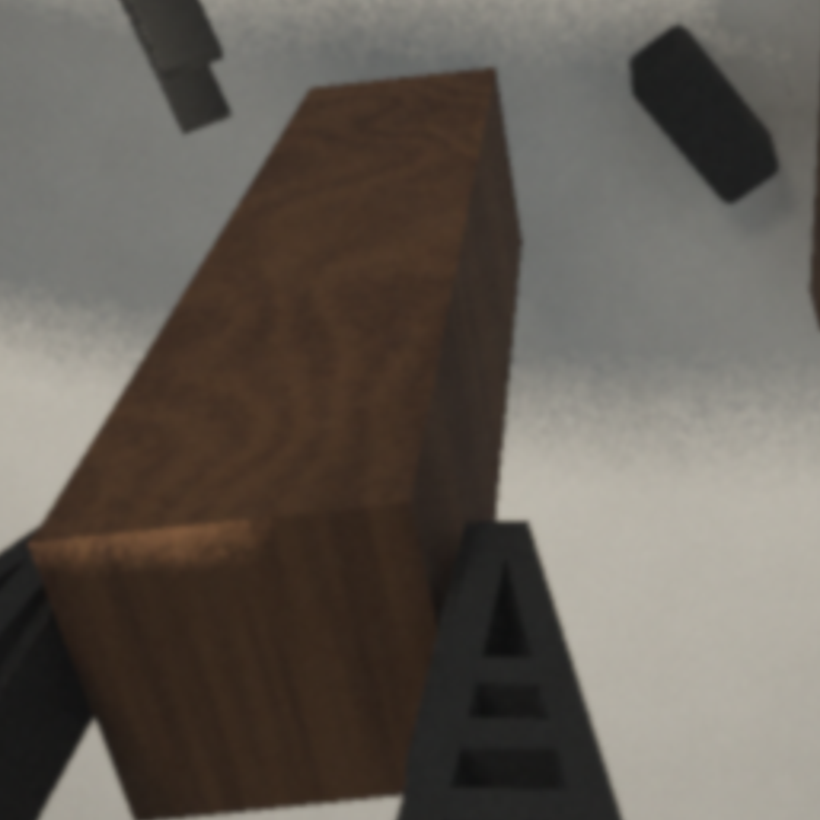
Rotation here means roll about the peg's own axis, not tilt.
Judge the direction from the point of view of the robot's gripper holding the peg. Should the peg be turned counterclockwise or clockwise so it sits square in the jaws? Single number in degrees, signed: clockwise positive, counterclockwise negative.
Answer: 6
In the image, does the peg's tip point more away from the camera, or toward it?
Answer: away
